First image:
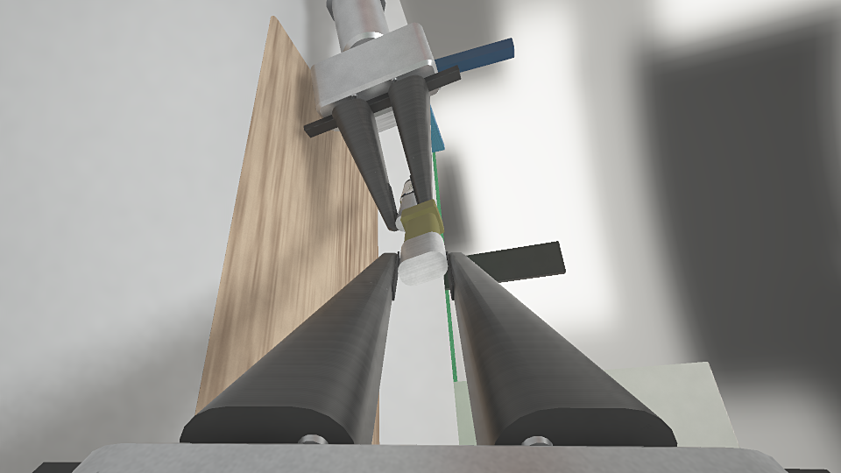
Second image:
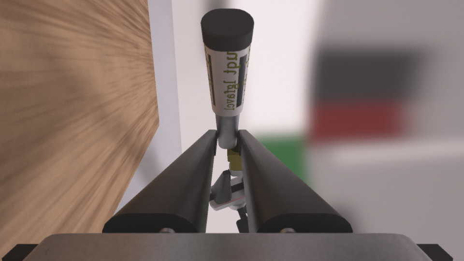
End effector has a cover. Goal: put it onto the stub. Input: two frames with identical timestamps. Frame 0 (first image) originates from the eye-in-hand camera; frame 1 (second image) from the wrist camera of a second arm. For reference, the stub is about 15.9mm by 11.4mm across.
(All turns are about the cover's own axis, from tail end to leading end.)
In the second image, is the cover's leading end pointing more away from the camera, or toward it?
Toward
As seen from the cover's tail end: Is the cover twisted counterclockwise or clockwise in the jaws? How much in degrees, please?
20° counterclockwise
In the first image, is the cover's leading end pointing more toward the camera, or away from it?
Away
